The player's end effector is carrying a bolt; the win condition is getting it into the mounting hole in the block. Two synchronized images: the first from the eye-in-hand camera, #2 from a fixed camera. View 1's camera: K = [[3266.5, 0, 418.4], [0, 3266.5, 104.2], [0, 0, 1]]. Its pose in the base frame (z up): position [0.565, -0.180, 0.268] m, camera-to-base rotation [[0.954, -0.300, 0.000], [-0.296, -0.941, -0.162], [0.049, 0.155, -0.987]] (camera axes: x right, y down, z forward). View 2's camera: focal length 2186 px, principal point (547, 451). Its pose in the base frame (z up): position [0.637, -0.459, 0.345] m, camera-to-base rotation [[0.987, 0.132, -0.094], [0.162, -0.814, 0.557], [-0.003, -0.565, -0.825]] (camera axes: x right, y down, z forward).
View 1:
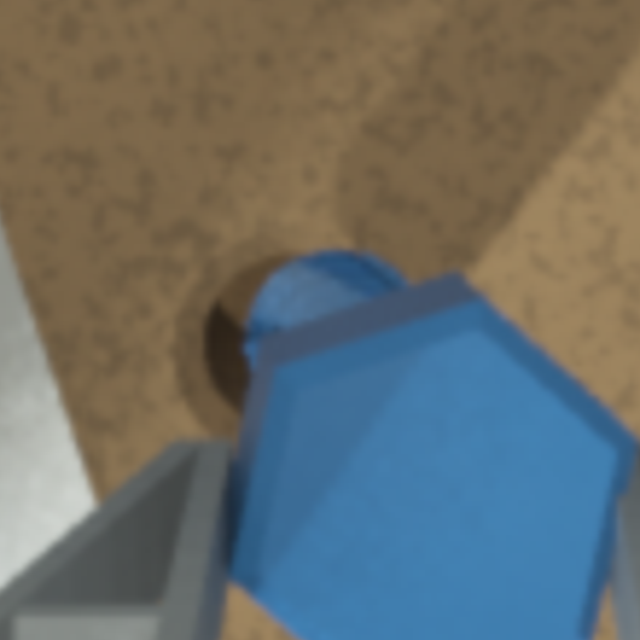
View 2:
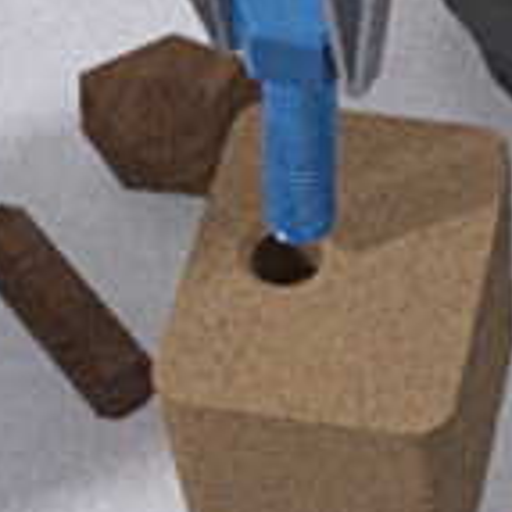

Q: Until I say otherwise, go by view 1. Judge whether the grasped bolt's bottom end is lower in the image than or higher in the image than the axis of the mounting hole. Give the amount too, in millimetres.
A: Higher, 2 mm
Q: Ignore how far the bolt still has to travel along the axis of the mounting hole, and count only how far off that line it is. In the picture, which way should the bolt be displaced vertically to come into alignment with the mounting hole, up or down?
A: Down
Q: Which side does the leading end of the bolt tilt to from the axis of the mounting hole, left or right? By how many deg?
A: Left, 4.3°
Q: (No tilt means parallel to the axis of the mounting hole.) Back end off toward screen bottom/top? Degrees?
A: Toward screen top, 3.1°
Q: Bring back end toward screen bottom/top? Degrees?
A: Toward screen bottom, 3.1°
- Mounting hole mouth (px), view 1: (296, 350)
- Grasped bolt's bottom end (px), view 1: (334, 336)
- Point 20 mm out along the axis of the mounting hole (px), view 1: (300, 425)
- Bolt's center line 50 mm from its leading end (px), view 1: (433, 506)
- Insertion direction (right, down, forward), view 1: [-0.05, -0.15, 0.99]
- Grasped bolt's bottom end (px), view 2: (301, 220)
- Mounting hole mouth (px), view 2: (285, 250)
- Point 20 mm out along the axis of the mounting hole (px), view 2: (273, 172)
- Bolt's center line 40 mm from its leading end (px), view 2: (300, 49)
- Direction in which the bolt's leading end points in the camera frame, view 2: [-0.09, 0.57, 0.81]
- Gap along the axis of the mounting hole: 7 mm
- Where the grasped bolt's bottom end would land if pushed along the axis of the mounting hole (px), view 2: (305, 245)
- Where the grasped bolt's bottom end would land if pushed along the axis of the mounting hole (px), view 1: (332, 313)
